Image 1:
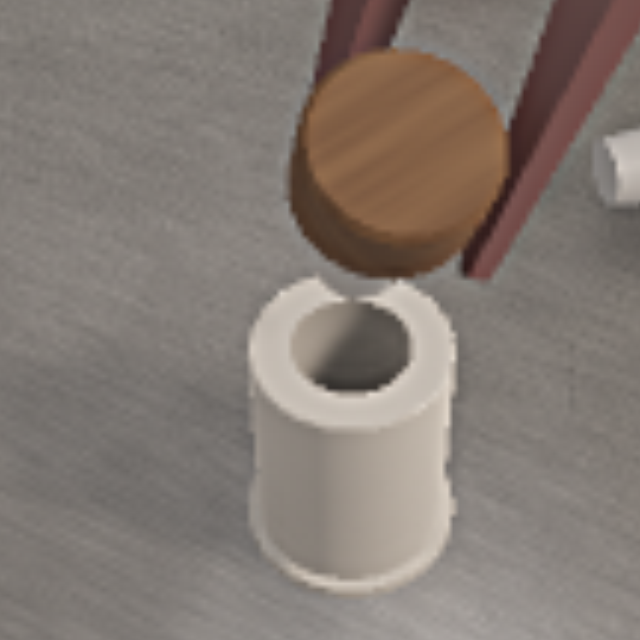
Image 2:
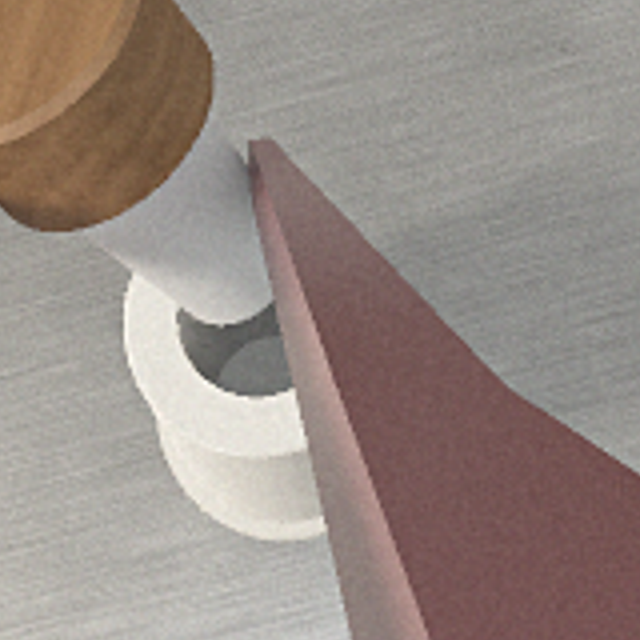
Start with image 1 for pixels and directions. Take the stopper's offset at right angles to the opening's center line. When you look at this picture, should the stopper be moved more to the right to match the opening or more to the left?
left

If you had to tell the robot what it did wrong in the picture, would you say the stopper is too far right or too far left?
I'd say it's too far right.

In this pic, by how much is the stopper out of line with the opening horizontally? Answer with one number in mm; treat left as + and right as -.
-1 mm

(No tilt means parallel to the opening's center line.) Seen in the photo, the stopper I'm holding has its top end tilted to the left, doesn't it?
No

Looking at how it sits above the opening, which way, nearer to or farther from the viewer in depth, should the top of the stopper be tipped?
Away from the viewer
